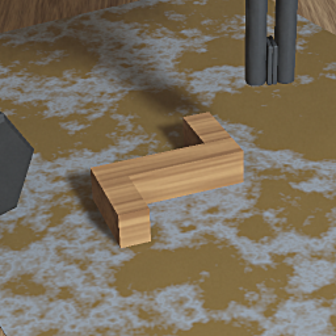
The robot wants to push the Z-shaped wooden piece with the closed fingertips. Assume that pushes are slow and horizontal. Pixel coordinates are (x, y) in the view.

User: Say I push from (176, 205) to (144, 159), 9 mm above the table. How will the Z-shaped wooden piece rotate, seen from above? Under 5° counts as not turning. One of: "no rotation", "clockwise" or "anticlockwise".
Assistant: clockwise
